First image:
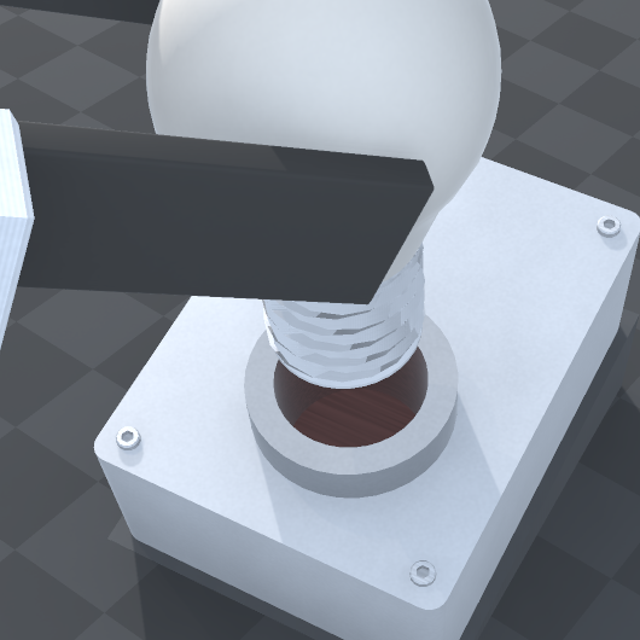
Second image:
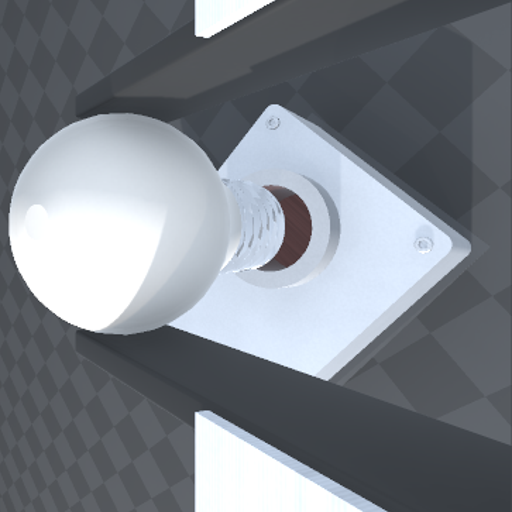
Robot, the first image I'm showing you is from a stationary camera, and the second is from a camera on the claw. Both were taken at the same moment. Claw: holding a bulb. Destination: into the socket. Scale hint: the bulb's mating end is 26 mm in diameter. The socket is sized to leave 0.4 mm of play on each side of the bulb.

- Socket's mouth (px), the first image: [350, 379]
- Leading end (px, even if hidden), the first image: [345, 326]
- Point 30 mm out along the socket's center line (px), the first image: [341, 278]
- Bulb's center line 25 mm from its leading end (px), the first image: [336, 227]
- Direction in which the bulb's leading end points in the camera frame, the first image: [0.08, 0.50, 0.86]
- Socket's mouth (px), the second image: [268, 228]
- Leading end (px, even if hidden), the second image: [244, 226]
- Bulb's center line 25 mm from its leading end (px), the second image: [196, 225]
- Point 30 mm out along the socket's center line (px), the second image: [219, 222]
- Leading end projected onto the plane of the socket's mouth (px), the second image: [268, 229]
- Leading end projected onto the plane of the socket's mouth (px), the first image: [350, 377]
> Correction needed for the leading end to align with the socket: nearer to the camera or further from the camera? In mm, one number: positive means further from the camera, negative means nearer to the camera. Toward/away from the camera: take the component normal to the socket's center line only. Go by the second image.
0.0
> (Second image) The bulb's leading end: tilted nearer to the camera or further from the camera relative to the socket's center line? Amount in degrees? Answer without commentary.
0 degrees
